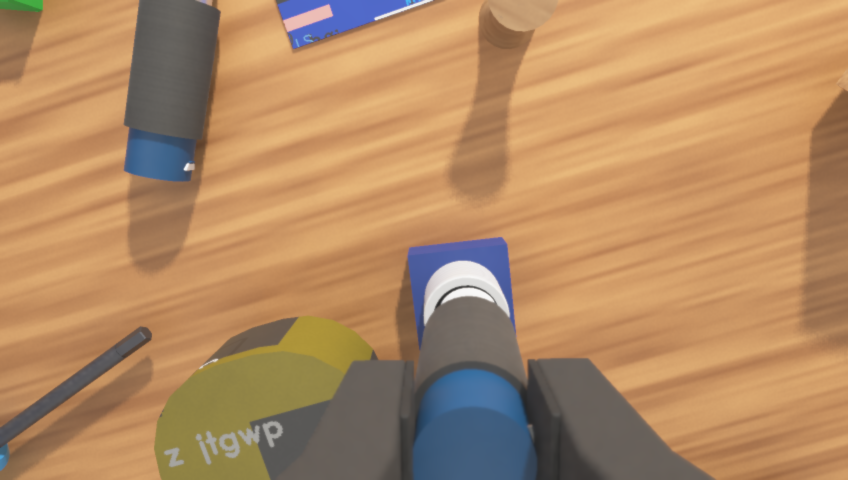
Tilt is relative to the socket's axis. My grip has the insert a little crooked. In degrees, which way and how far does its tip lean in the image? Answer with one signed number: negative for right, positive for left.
-3.1°
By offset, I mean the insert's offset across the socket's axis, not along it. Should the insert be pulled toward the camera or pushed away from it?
pushed
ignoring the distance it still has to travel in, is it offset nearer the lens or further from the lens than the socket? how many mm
nearer the lens, 2.0 mm
